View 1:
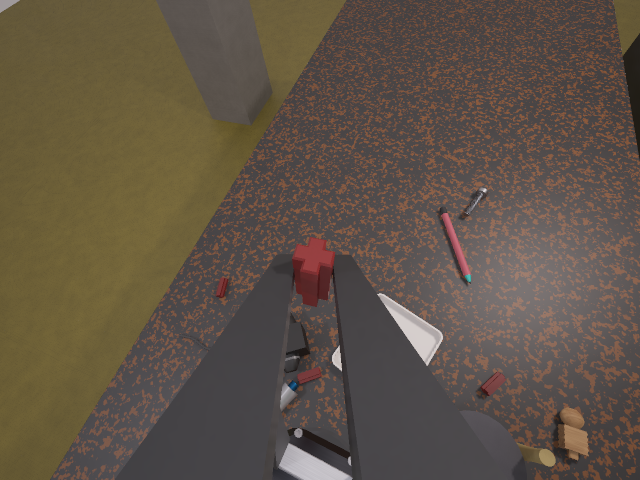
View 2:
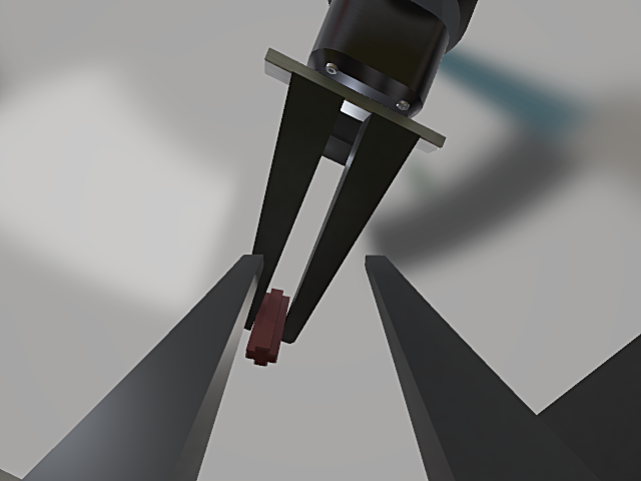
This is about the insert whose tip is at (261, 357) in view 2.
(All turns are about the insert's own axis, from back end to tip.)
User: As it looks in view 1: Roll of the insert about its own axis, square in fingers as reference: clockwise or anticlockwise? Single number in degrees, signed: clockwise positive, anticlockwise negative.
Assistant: 13
